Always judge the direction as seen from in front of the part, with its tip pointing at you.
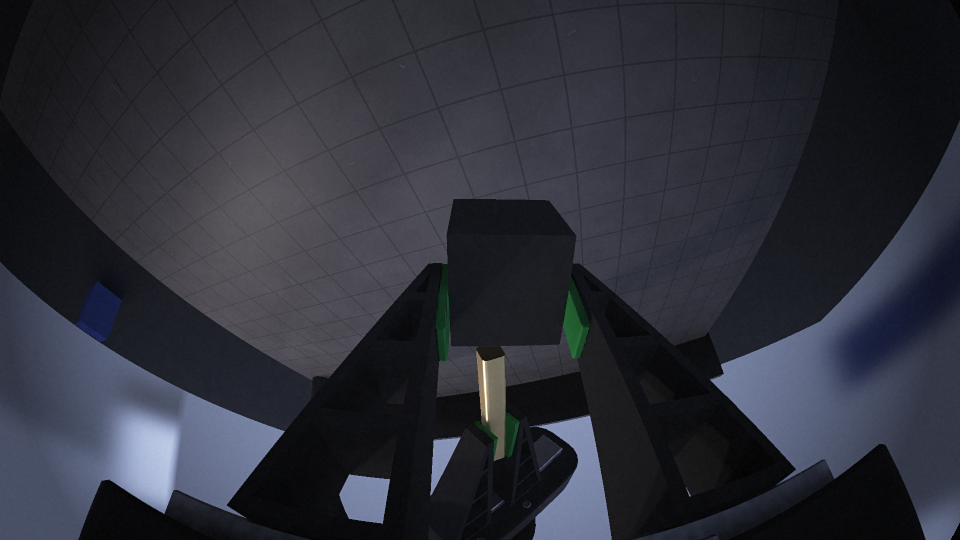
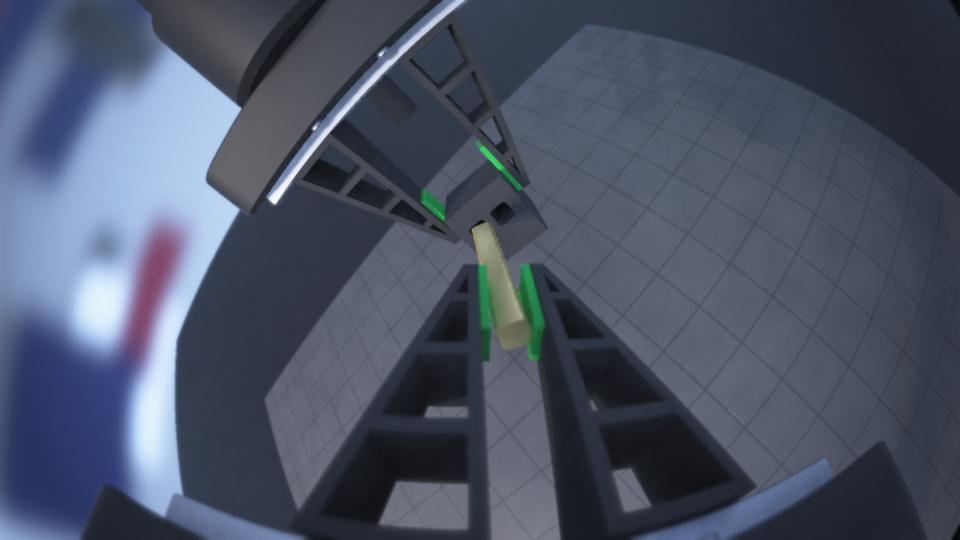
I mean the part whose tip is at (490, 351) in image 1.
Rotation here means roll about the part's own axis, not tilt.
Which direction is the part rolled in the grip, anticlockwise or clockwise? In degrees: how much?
clockwise, 22°
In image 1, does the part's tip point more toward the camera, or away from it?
toward
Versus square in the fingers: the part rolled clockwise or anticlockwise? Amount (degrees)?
clockwise, 22°
